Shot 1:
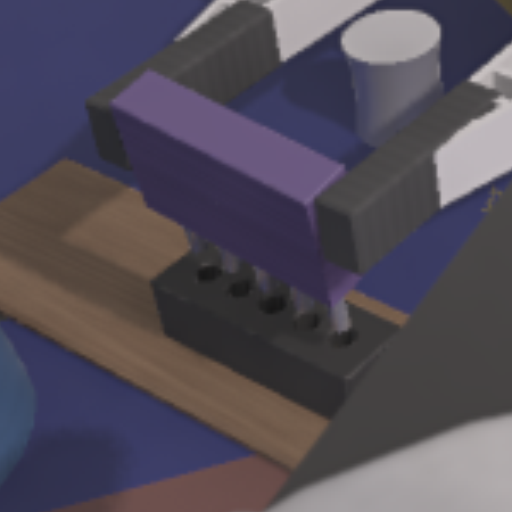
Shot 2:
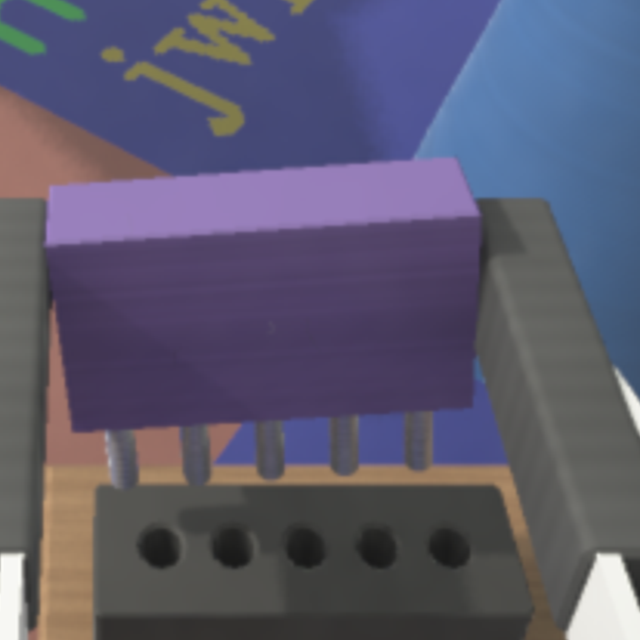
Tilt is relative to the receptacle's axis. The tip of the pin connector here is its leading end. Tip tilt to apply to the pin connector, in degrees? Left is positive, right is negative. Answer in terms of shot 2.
+7.3°
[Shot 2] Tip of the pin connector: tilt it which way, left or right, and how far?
7.3° to the left
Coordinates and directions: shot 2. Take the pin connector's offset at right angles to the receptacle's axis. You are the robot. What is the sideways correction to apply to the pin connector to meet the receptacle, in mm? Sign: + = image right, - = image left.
+4.9 mm
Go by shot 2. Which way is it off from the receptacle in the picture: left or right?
Left
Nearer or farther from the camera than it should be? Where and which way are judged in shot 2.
farther
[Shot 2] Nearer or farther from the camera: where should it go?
nearer
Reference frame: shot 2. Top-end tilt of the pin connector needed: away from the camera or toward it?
The top end needs tilting 7.0° toward the camera.
